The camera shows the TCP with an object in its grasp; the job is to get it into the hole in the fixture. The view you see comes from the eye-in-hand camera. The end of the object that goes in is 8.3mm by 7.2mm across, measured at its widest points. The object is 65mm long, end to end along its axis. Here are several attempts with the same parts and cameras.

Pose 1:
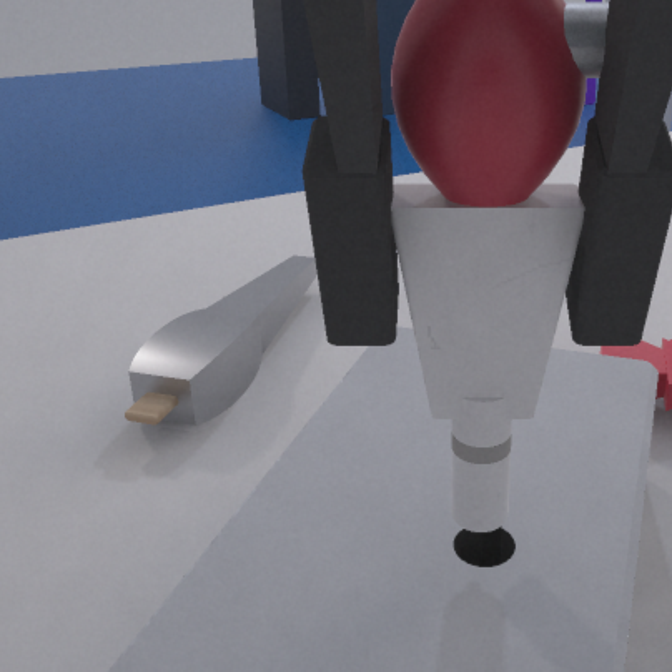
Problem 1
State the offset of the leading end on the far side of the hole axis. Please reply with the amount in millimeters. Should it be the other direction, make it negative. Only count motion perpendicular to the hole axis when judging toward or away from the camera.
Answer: -1.9
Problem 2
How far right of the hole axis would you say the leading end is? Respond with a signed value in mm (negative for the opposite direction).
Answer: -0.6
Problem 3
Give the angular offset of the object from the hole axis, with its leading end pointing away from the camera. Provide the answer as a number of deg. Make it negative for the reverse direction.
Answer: 0
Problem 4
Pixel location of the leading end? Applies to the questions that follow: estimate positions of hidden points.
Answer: [479, 513]

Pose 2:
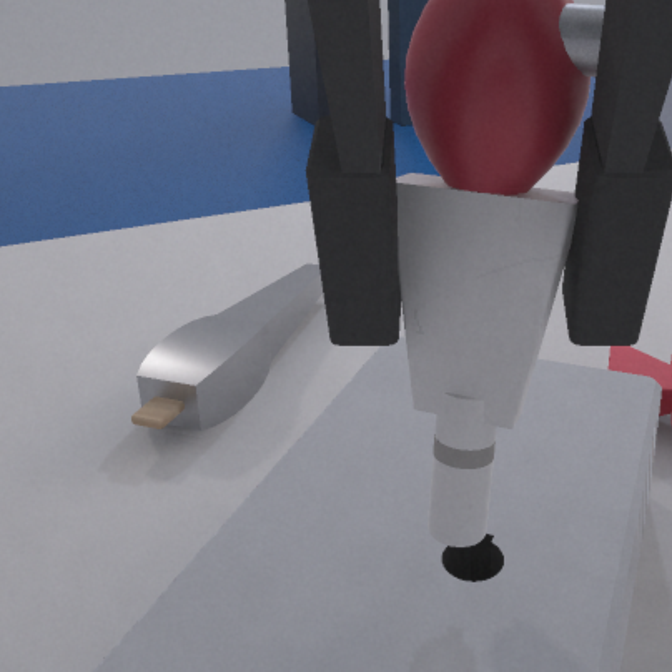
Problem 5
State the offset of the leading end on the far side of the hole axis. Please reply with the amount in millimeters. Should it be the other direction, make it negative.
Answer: -4.7
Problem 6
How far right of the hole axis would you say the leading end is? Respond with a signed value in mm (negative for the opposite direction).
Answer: -2.1
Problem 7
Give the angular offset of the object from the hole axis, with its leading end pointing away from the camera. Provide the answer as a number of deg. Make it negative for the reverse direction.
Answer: -8
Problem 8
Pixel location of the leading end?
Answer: [456, 530]

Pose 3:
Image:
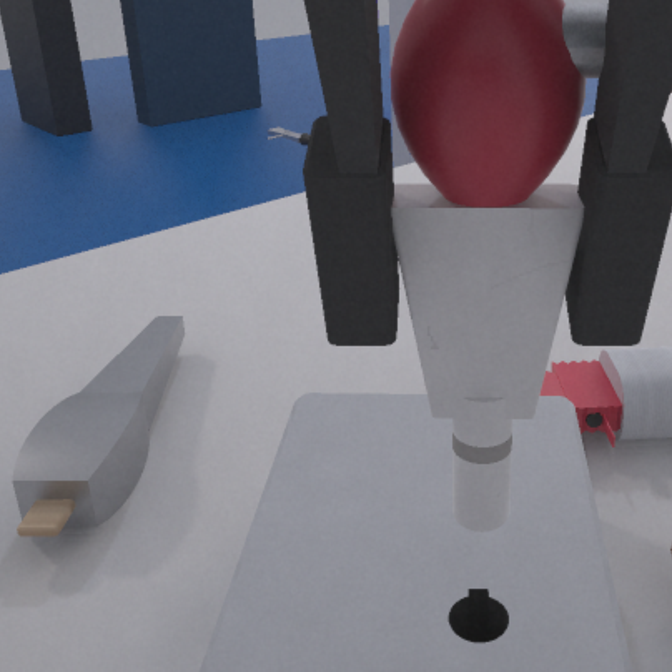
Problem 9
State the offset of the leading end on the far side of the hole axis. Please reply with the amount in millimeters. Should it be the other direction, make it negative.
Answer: 0.0
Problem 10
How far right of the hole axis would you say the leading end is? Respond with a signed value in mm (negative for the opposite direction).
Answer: 0.0
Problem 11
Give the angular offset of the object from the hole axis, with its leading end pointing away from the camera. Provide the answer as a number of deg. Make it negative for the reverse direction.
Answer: 0
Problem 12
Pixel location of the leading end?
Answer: [481, 513]

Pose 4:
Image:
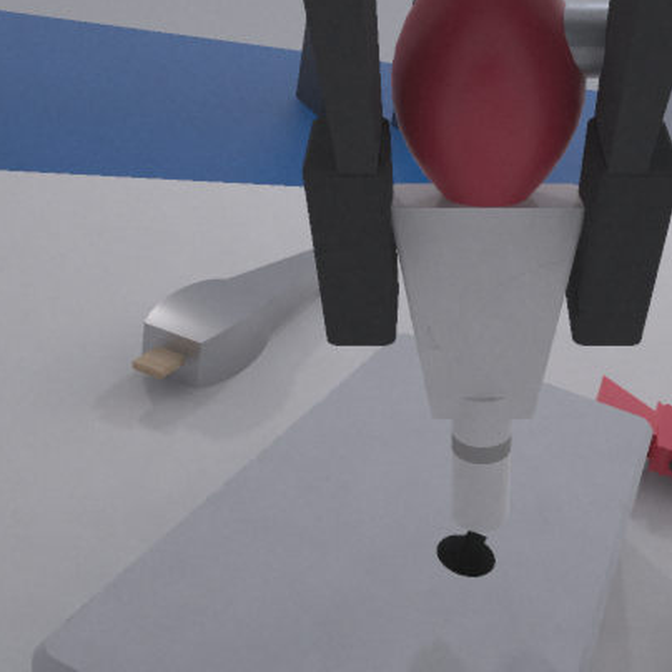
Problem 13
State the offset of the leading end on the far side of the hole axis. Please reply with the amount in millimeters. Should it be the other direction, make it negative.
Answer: -4.7
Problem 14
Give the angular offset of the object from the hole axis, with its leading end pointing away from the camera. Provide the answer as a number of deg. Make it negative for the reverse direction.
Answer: 4
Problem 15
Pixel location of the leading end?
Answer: [479, 513]

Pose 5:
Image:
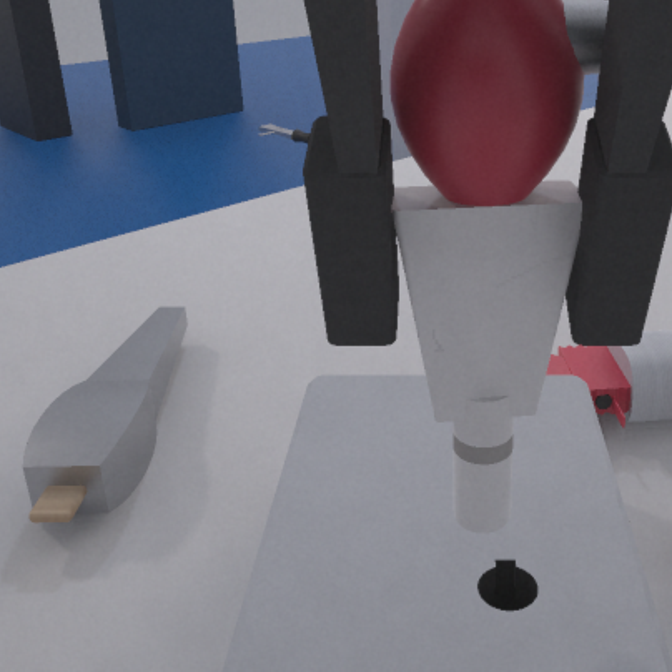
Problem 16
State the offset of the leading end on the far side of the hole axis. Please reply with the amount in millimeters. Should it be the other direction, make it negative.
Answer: -2.4
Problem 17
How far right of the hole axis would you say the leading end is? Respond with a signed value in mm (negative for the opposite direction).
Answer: -3.6
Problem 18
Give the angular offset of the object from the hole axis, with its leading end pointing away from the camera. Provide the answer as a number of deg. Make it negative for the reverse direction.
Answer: 0
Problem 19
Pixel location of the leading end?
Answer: [482, 514]

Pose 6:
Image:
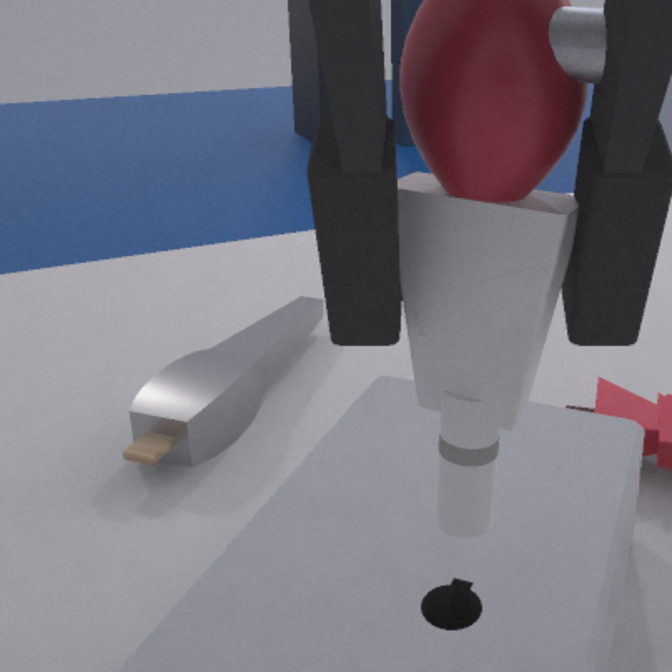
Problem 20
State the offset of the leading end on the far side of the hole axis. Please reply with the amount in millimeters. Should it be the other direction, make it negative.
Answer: -1.8
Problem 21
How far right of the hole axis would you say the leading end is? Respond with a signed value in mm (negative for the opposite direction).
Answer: 1.3
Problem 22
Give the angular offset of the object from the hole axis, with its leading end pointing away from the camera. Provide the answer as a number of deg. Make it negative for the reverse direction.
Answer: -1
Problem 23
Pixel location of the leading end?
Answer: [463, 520]

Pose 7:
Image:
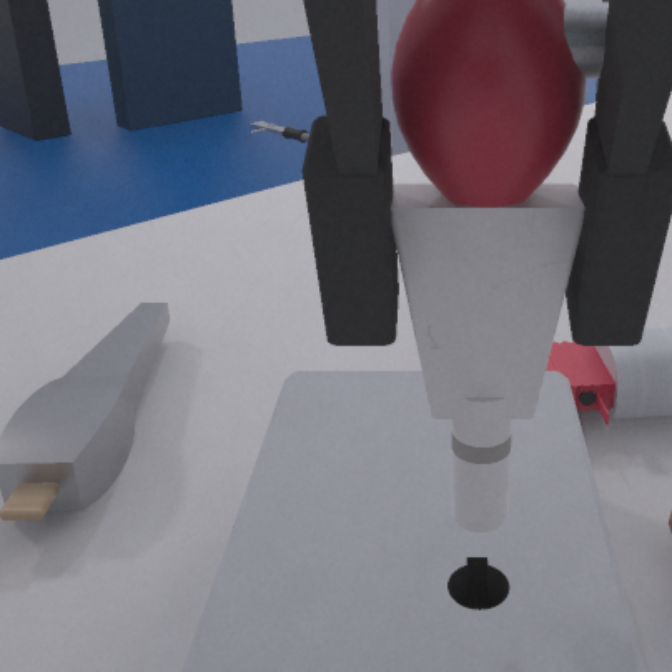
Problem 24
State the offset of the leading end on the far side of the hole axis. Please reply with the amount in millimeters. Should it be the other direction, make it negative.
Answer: 0.0
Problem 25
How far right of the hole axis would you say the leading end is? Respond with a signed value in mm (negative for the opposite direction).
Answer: 0.0
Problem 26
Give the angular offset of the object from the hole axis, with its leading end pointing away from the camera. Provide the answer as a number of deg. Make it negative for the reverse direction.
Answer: 0
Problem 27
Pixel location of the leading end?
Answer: [479, 513]
